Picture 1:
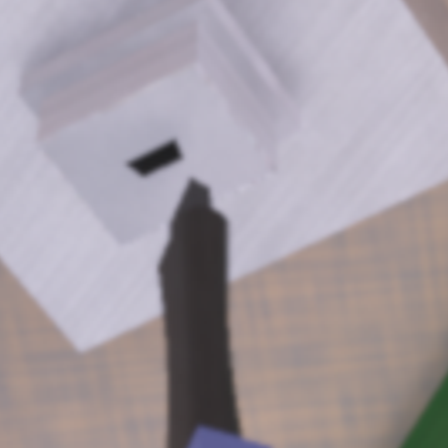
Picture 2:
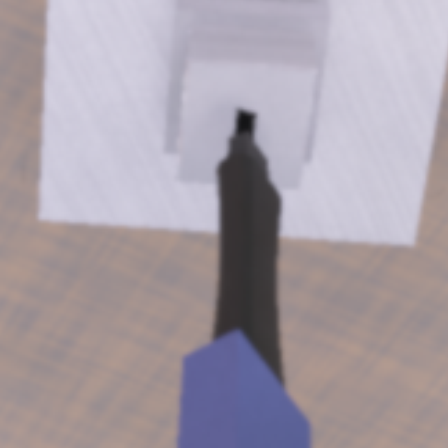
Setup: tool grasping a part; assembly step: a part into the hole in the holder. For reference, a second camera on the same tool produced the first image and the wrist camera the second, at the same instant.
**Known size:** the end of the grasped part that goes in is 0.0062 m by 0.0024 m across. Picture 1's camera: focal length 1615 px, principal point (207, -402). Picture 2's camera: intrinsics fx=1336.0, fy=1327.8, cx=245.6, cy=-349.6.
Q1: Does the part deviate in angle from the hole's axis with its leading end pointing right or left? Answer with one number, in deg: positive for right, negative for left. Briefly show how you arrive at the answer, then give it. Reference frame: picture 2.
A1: Leading end at (249, 149)
30 mm back along its center line: (247, 342)
If it were straight, that would be at (250, 360)
The difference has a component of 2.4 px left
At about 9.85 px/mm, that's 2.4 / 9.85 = 0.2 mm
Its back end leans asin(0.2 / 30) = 0° that way
Answer: 0
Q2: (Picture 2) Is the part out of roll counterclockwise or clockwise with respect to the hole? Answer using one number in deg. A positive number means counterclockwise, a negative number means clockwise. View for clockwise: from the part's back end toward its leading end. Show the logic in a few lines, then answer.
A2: Across its leading end, its midline runs from (241, 154) to (258, 145)
Matched to the hole, that would run from (239, 149) to (259, 150)
So it's rolled about 37° counterclockwise
Answer: 37
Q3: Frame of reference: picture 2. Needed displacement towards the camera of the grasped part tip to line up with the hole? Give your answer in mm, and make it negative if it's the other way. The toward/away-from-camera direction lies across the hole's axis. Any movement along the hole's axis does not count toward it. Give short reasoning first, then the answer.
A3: Picture 2: leading end at (249, 149), hole at (244, 128)
Picture 1: leading end at (190, 202), hole at (156, 159)
Let g be the gap along the axis, d the offset away from picture 2's camera, and s the offset to the right in picture 2
s ≈ 0.6 mm
In picture 2 it looks 2.5 mm out along the axis: 0.66 g + 0.75 d = 2.5
In picture 1 it looks 3.7 mm across the axis (right is positive): -0.75 d + 0.66 s = 3.7
Solving: g = 8.8 mm, d = -4.4 mm
Answer: -4.4
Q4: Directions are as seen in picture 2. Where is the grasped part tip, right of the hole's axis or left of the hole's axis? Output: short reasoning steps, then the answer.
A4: Leading end at (249, 149), hole at (244, 128)
Gap along the axis ≈ 8.8 mm
Pushed straight in, it lands at (249, 101)
Its miss has a component of 4.8 px right
Scale that way ≈ 7.73 px/mm
Offset = 4.8 / 7.73 = 0.6 mm
Answer: Right
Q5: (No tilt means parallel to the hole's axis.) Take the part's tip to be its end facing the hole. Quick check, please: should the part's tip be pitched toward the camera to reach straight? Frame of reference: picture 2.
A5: Yes
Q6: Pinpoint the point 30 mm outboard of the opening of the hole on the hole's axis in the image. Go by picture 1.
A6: (140, 389)
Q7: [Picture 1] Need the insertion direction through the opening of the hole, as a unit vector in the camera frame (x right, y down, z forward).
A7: [0.02, -0.36, 0.93]
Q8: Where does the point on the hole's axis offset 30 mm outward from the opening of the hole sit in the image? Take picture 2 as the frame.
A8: (244, 320)
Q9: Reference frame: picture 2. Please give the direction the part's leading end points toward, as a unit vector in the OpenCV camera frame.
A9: [0.01, -0.29, 0.96]
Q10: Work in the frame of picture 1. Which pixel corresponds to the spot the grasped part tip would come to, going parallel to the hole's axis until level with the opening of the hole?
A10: (193, 143)
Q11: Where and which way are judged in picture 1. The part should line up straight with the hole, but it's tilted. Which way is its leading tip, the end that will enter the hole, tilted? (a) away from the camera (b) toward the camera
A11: a
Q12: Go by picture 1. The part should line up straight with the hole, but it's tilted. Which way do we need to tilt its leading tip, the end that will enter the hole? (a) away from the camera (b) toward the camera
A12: b
